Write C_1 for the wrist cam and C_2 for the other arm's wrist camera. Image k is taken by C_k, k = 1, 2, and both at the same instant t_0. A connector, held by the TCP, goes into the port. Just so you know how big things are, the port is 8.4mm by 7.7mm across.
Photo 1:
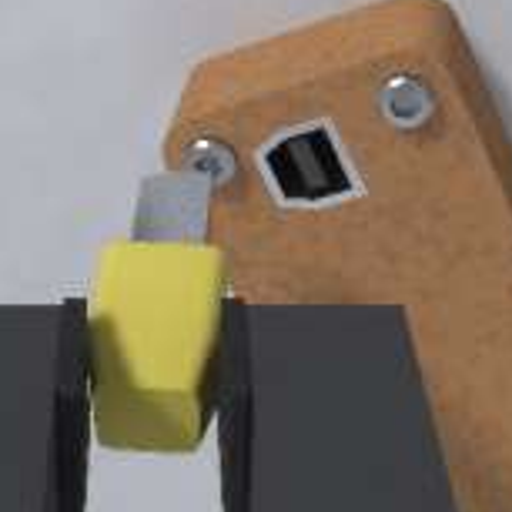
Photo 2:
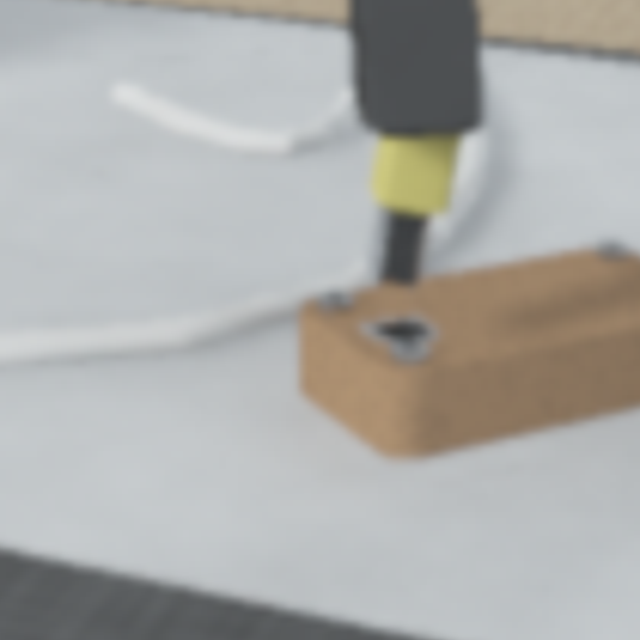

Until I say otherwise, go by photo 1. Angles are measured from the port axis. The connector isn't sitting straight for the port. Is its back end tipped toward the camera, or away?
Away
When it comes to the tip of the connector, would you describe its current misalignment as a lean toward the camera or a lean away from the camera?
Toward
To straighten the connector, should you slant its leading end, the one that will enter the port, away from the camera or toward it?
away
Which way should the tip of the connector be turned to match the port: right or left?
Right
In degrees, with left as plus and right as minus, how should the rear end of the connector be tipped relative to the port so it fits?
+7°
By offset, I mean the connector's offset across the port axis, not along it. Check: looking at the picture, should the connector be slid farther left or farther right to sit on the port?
Farther right
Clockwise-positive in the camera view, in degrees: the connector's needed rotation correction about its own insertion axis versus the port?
-26°
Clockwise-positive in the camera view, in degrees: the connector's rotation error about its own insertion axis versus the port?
26°
